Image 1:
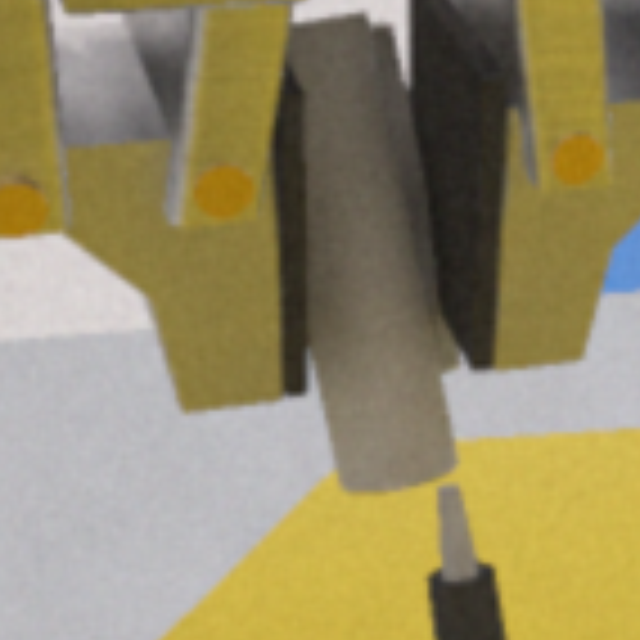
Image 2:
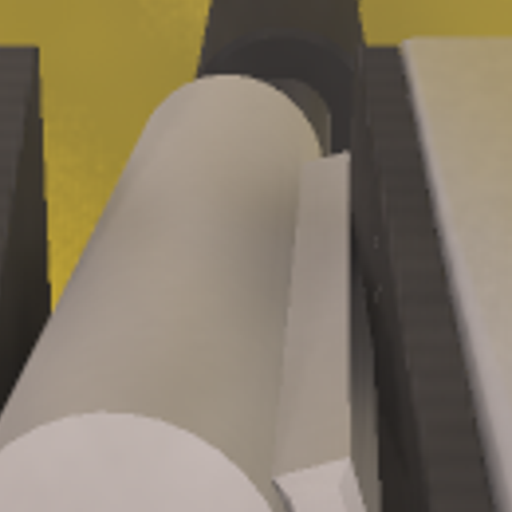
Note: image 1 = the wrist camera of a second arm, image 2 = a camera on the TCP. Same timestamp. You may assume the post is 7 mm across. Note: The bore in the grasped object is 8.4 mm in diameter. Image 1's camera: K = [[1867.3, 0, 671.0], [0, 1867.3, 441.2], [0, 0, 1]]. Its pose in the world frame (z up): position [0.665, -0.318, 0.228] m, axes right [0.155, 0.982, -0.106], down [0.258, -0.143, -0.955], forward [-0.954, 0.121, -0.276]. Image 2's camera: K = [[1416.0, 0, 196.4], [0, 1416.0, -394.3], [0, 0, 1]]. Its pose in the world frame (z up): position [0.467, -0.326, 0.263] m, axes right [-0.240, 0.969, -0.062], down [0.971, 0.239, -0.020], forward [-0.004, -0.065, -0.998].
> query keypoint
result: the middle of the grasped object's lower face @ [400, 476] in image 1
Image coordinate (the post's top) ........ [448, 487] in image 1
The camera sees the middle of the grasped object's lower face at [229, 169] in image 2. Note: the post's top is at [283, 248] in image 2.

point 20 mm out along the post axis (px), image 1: [416, 270]
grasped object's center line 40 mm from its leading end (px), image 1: [307, 37]
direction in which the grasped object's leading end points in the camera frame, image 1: [0.17, 0.96, 0.24]
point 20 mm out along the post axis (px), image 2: [282, 441]
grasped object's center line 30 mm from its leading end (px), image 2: [164, 419]
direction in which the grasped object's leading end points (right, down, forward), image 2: [0.10, 0.08, 0.99]
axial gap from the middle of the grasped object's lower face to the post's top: 0.5 mm
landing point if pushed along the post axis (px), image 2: [229, 166]
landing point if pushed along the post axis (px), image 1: [401, 482]
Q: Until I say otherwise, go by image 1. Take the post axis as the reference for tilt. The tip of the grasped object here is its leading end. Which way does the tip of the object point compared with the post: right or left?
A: Right
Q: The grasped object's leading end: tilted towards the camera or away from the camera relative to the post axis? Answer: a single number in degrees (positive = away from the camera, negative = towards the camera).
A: -3
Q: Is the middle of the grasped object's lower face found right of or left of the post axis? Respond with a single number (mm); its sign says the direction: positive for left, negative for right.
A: 4.1
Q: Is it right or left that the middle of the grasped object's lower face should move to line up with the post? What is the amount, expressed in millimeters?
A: right, 4.1 mm
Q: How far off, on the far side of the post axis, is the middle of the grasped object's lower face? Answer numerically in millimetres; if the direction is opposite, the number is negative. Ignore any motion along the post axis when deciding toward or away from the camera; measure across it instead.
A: 3.9
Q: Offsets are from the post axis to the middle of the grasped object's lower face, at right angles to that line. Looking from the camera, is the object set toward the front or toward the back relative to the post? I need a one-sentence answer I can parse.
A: It is set toward the back.
